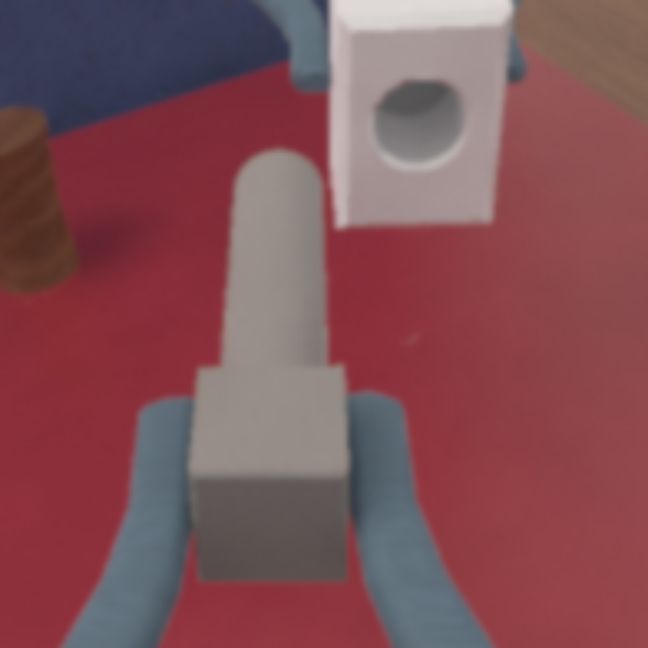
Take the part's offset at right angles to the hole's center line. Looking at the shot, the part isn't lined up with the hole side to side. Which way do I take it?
Right

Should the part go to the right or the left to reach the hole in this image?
The right
